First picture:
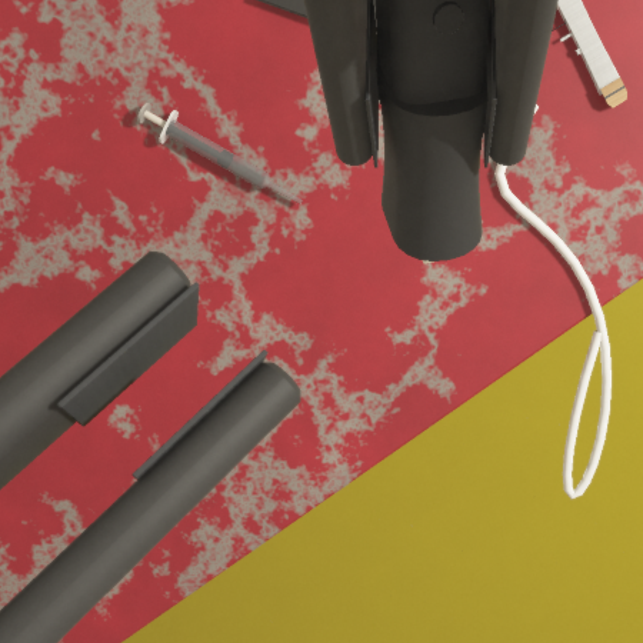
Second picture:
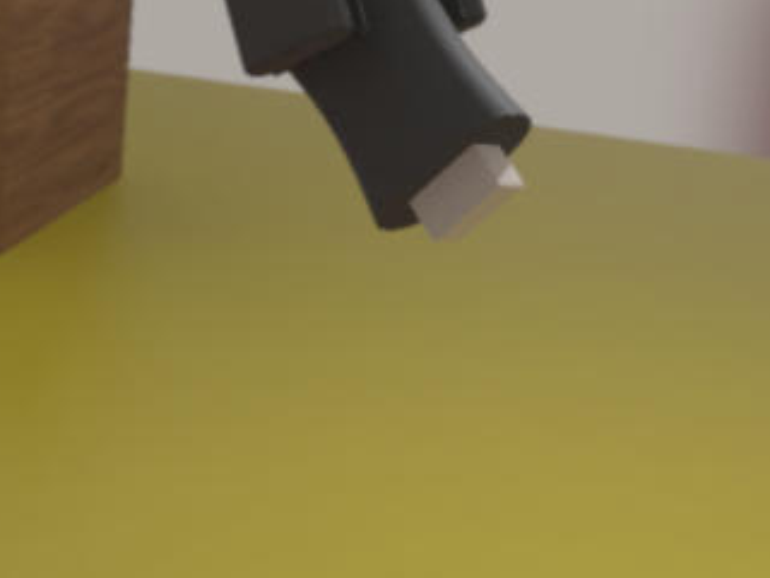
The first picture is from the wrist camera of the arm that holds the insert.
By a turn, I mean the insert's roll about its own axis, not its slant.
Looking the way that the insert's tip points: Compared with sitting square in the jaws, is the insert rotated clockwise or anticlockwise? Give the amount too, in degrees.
15.5° anticlockwise

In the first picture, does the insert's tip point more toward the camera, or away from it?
away

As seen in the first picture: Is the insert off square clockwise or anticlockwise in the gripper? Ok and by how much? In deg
15.5° anticlockwise
